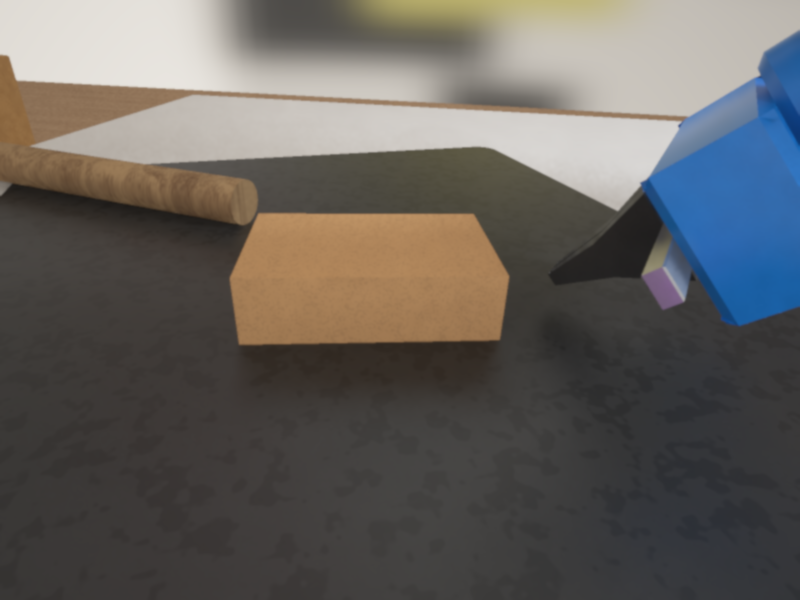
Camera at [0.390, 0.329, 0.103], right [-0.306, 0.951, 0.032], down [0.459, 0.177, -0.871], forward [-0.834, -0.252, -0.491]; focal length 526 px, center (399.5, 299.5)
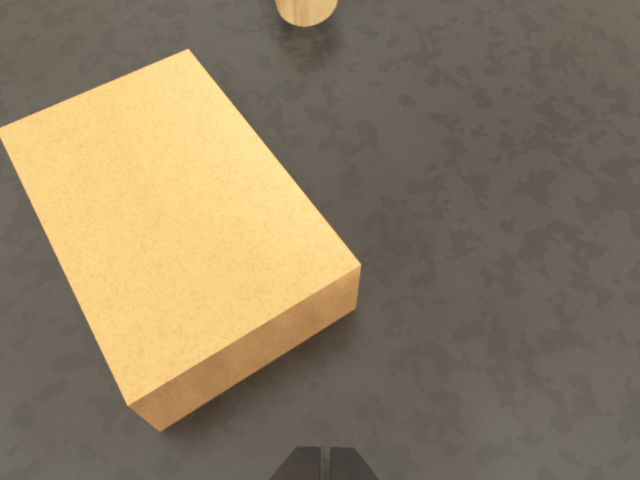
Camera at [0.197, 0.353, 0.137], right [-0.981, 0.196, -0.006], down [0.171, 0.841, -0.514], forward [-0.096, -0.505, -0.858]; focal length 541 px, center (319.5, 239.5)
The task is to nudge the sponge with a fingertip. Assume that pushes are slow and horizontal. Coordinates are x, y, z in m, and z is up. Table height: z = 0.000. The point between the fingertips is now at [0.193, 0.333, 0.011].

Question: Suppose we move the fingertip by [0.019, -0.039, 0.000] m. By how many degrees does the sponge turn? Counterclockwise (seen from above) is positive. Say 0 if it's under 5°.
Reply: 0

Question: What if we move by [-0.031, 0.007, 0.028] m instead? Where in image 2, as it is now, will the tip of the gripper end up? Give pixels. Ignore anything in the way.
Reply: [510, 432]

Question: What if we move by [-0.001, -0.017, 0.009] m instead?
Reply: [316, 366]
